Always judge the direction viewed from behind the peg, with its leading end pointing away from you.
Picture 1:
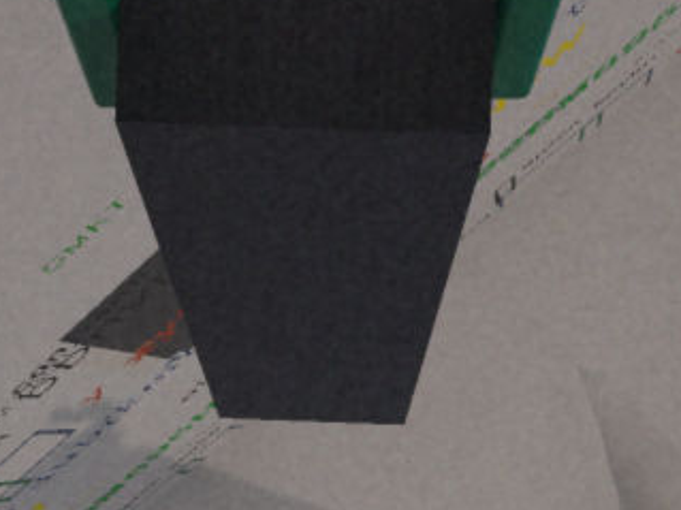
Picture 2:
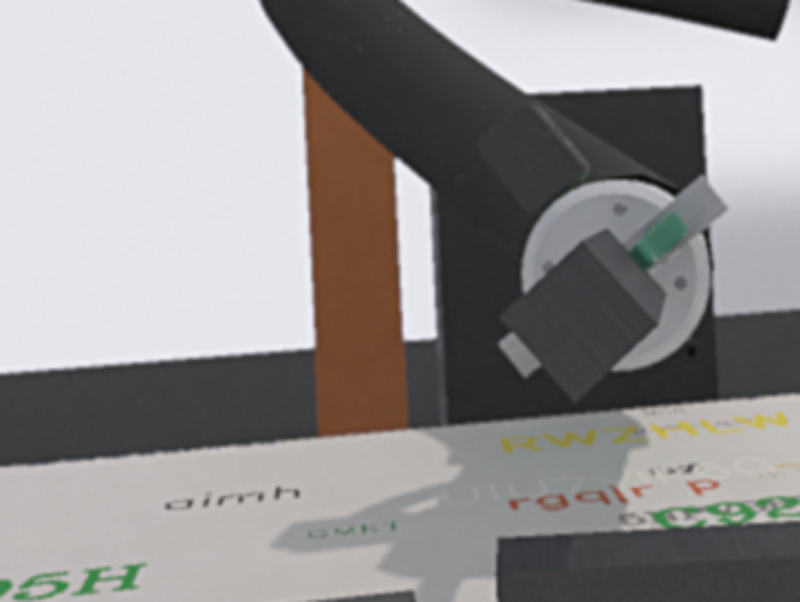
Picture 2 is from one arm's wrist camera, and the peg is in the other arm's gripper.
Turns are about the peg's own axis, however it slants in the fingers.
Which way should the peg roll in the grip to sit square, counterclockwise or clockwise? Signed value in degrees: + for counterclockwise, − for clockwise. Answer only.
3
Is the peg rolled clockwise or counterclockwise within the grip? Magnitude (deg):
3° clockwise
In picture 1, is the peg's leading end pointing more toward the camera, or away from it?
Away
